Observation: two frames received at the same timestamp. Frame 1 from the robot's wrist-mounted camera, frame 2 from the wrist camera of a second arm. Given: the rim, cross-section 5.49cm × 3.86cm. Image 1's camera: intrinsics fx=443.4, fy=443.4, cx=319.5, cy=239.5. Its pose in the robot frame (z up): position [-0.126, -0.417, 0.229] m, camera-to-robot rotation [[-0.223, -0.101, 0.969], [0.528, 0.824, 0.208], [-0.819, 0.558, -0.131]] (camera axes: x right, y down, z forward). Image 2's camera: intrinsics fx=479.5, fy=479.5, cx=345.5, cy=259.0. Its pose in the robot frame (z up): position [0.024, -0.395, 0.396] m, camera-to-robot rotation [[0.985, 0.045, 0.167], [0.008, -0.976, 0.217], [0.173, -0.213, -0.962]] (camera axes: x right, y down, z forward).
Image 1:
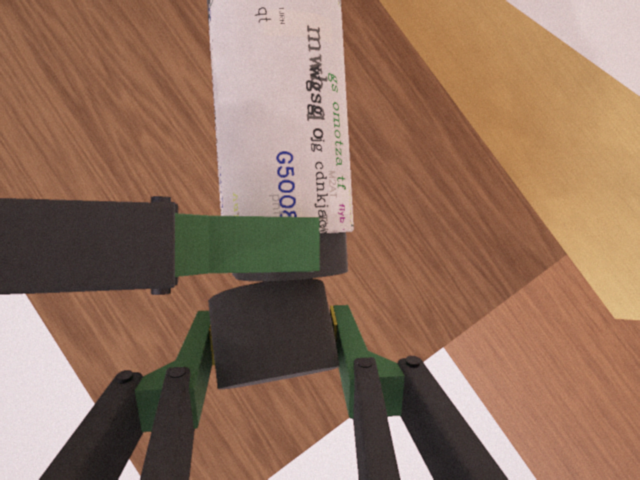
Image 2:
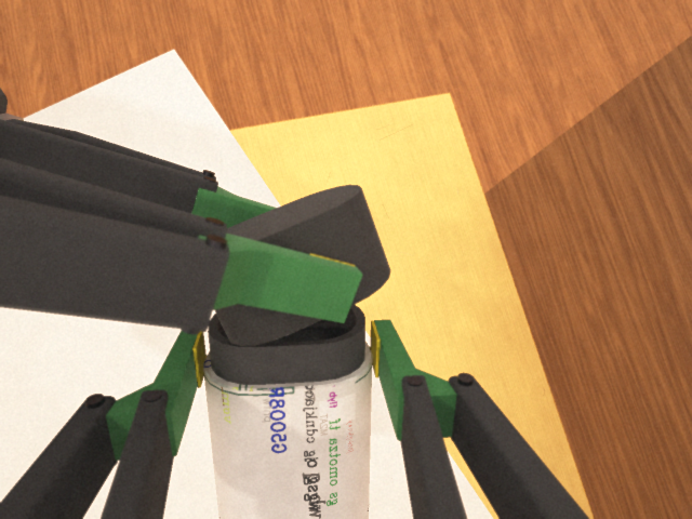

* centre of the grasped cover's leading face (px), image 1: [268, 298]
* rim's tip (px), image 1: [287, 272]
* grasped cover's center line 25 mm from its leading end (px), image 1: [278, 365]
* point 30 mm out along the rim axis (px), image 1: [292, 353]
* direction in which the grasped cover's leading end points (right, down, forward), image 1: [-0.18, -0.94, 0.30]
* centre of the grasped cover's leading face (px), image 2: [309, 299]
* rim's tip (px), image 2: [288, 319]
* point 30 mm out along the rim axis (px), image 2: [284, 237]
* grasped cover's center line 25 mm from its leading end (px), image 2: [280, 231]
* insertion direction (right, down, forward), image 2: [0.00, 0.95, 0.32]
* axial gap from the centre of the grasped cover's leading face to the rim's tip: 10.0 mm
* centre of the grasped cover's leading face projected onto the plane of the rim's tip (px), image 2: [309, 326]
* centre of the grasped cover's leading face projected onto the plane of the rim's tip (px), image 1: [267, 272]
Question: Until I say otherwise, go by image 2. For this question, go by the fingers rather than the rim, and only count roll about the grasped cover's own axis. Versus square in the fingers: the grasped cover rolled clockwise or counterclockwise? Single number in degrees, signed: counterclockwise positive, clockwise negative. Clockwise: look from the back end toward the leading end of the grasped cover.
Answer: 1
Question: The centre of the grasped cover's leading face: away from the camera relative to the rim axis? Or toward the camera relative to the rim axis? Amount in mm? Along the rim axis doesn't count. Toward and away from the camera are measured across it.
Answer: toward, 6.3 mm
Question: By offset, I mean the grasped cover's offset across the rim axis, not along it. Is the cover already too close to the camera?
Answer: Yes
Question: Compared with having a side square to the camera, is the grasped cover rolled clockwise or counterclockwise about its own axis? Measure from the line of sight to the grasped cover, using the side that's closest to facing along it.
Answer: counterclockwise
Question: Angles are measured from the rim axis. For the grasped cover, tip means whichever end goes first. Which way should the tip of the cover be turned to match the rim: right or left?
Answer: Left
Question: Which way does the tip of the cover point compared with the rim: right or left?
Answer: Right
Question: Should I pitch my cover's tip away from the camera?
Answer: Yes.
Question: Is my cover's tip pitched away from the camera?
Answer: No.
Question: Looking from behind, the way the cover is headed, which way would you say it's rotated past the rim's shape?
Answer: Counterclockwise.
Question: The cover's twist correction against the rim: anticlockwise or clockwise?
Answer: The twist correction is clockwise.
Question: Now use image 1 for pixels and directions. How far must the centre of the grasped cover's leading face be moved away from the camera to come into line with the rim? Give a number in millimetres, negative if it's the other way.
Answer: -6.3
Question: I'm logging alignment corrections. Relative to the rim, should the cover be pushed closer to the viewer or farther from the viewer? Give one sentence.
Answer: It should be pushed closer to the viewer.
